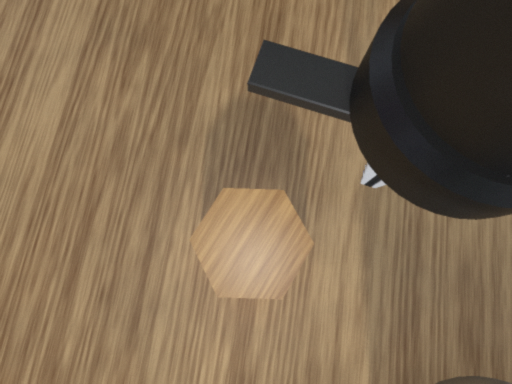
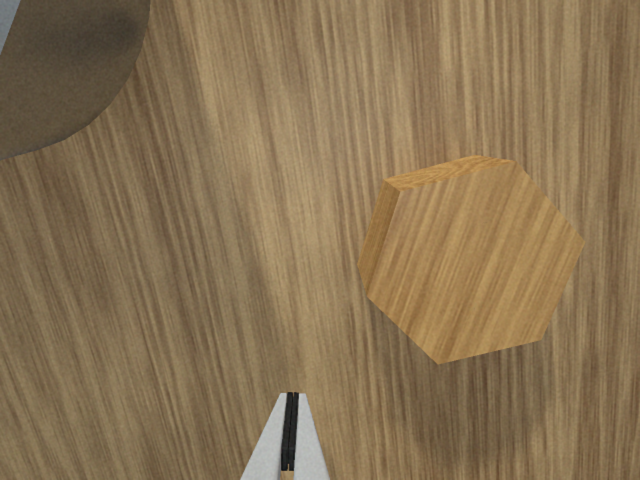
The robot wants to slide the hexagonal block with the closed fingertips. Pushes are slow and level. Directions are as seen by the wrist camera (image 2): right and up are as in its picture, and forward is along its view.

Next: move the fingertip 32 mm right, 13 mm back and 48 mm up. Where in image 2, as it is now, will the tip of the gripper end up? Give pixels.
[396, 259]

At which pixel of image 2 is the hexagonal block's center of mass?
[457, 254]

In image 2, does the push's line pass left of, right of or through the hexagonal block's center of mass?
Left of it

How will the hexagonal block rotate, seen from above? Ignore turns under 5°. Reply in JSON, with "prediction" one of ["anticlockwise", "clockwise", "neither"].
{"prediction": "clockwise"}

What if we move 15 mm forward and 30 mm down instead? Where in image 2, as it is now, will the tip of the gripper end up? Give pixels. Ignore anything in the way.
[295, 468]
